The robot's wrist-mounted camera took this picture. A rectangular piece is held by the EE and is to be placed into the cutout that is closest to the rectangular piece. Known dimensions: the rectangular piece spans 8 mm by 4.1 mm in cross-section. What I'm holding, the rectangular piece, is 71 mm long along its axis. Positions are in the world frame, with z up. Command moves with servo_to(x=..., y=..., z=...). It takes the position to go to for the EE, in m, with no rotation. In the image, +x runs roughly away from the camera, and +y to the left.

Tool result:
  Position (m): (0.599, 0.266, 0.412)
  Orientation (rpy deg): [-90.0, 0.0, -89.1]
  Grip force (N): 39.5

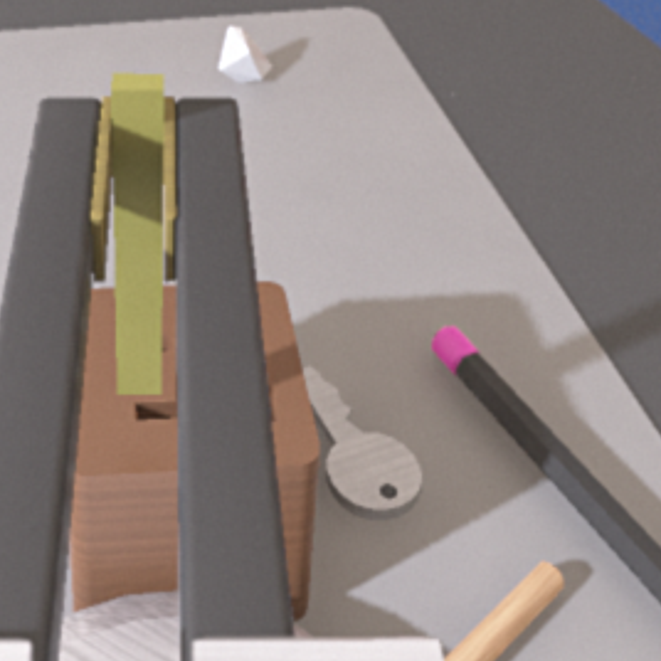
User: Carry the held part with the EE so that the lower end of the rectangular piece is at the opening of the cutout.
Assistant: servo_to(x=0.604, y=0.263, z=0.401)

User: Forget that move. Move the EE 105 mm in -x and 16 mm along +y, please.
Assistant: servo_to(x=0.494, y=0.282, z=0.412)
